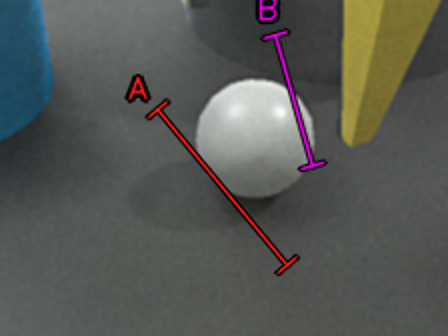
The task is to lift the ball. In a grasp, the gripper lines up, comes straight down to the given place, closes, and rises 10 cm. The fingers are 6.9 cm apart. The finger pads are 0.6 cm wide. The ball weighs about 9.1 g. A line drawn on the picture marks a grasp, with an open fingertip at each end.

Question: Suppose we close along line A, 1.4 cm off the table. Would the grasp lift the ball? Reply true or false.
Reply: false
